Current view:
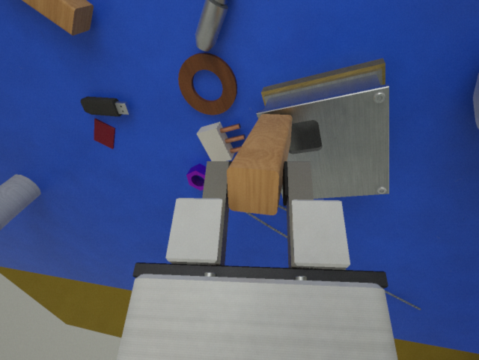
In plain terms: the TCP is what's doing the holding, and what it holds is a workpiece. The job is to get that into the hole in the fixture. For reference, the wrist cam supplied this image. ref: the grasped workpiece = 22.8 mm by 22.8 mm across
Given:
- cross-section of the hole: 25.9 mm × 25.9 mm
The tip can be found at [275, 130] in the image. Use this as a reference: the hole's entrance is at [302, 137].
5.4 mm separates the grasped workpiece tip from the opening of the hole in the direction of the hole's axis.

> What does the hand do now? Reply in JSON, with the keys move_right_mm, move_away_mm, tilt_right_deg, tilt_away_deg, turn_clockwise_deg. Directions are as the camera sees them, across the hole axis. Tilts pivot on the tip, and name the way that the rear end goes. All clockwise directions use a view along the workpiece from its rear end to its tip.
{"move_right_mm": 20.4, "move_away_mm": 5.2, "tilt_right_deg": 0, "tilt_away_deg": 12, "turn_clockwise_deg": -15}
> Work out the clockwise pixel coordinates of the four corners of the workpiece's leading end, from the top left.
[260, 113], [292, 115], [290, 145], [259, 144]
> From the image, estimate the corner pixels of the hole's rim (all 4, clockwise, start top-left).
[281, 125], [317, 119], [322, 150], [288, 154]
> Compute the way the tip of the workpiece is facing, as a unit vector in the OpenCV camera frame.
[0.22, -0.48, 0.85]
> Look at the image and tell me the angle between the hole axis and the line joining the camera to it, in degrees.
31
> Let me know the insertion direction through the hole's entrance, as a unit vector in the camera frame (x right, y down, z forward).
[0.24, -0.64, 0.73]
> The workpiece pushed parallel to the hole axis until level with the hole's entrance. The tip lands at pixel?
[276, 126]
